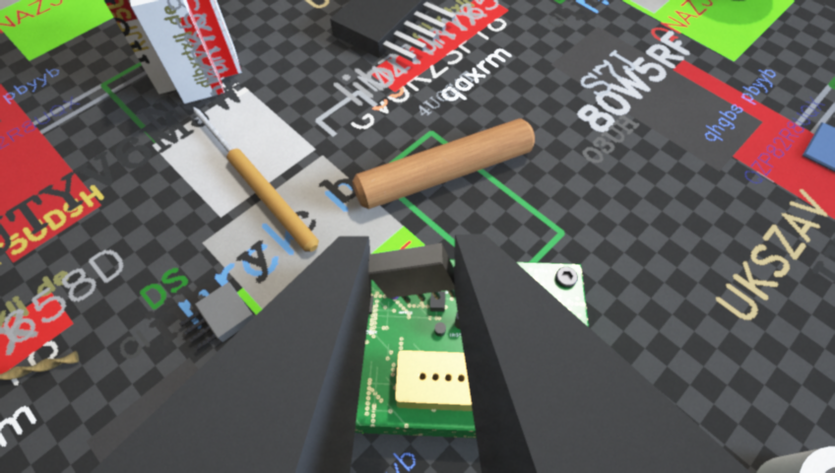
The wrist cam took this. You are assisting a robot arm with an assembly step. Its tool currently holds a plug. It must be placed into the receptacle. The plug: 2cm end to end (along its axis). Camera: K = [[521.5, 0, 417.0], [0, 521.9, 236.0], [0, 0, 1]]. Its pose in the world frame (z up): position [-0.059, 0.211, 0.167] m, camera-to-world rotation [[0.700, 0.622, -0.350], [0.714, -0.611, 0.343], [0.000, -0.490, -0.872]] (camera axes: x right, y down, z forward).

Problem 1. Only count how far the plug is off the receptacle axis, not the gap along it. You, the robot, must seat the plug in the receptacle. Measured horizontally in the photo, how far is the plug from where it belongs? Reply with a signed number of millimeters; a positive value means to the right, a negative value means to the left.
-4.7 mm
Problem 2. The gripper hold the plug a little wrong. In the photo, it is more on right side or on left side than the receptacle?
Left side
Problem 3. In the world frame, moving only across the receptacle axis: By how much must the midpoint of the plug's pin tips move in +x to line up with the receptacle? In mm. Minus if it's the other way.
+9.3
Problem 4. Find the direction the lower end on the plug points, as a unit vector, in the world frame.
[0.20, 0.19, -0.96]
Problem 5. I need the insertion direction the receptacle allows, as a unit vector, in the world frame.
[0.00, 0.00, -1.00]
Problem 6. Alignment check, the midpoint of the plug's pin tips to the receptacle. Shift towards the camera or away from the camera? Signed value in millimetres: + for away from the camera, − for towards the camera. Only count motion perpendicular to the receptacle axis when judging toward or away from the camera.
-8.9
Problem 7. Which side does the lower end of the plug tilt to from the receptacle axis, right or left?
right
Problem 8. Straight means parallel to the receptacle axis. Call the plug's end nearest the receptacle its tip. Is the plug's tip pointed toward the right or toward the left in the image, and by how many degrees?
Toward the right, 15.8°
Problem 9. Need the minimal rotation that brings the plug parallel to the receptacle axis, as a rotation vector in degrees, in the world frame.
[-11, 11, 0]
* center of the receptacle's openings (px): [441, 377]
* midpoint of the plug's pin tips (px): [430, 297]
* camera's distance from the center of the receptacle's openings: 14.7 cm
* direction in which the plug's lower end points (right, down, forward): [0.27, 0.48, 0.83]
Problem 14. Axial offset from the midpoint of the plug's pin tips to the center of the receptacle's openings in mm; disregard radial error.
Unclear from nearly end-on: about 25 to 41 mm. A look from the side would help.
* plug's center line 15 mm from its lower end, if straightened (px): [431, 268]
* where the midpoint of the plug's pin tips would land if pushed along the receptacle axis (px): [427, 343]
